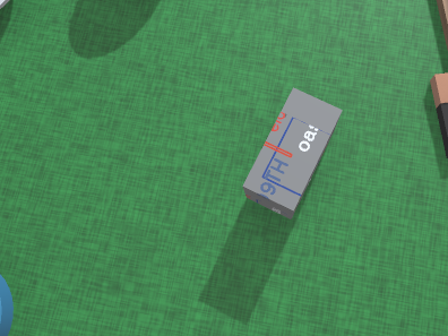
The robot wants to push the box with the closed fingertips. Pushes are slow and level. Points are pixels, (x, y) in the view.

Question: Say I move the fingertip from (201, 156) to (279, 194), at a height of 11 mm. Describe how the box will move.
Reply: It slides, and turns counterclockwise by about 35° (seen from above).
